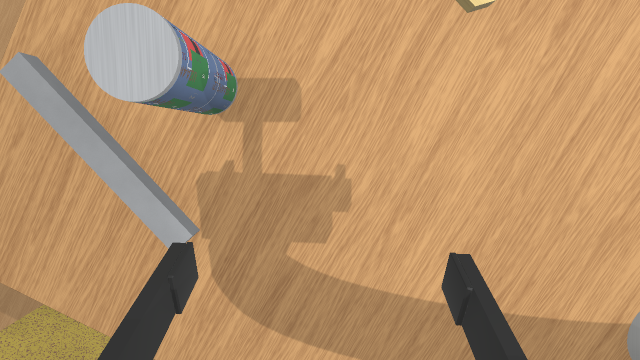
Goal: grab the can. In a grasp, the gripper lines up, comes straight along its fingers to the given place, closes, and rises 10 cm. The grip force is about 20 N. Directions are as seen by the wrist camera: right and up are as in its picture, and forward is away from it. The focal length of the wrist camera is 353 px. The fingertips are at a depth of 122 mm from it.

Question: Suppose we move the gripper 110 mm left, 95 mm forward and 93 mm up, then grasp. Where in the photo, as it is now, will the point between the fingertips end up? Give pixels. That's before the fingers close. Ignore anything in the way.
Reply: [141, 75]

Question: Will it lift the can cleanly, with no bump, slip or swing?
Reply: Yes.

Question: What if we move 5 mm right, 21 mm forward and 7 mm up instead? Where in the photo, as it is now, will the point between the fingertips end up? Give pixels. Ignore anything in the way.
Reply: [332, 233]

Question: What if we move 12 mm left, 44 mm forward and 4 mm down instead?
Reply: [295, 250]

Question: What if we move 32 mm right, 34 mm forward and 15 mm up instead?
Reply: [393, 211]

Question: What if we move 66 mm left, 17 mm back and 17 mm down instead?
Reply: [96, 336]
